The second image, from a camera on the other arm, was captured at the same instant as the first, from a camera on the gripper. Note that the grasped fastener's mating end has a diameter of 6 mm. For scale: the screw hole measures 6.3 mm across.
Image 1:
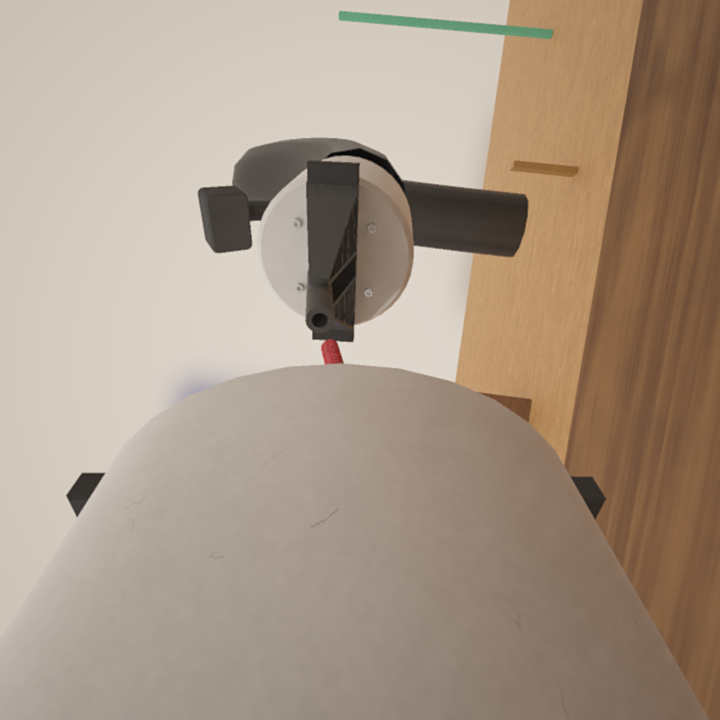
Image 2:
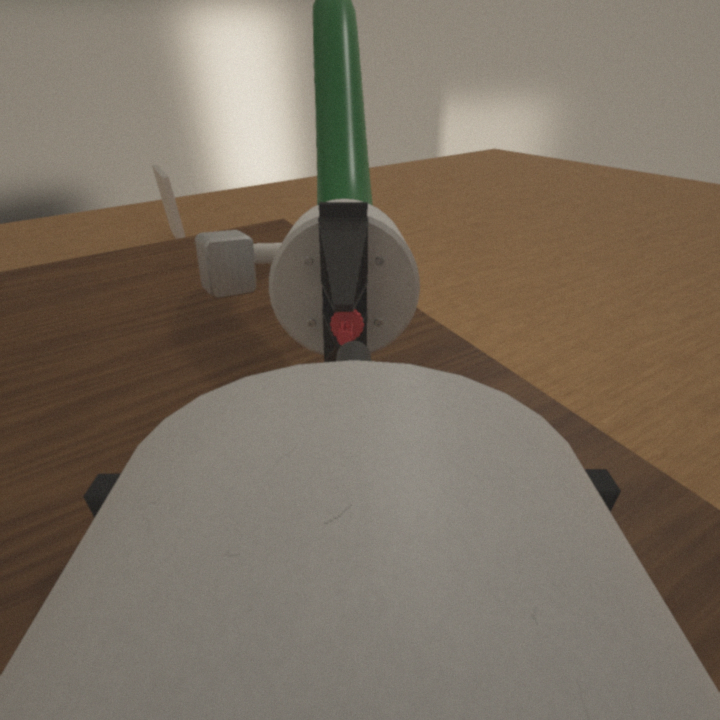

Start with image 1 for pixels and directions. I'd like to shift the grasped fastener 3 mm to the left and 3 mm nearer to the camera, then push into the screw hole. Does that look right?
Not yet. That move goes the wrong way. Tilt the grasped fastener's tail end 7° to the left, pivoting on its tip. Move the grasped fastener 3 mm to the left and 3 mm further from the camera. Then push it straight in.
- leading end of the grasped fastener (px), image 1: (329, 346)
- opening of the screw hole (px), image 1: (319, 320)
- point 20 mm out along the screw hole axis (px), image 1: (320, 348)
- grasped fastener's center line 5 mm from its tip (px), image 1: (331, 355)
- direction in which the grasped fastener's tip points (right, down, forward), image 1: [-0.20, -0.55, 0.81]
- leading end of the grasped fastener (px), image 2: (344, 338)
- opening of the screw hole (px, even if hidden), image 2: (353, 356)
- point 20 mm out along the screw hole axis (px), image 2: (353, 335)
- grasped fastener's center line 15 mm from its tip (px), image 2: (346, 330)
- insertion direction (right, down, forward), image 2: [0.02, 0.39, -0.92]
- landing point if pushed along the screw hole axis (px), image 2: (343, 365)
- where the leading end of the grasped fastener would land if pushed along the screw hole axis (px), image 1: (327, 312)
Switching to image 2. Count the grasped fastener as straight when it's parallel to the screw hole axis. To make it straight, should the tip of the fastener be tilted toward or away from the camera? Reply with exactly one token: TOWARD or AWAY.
AWAY
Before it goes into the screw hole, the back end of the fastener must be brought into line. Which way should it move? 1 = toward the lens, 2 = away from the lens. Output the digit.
1
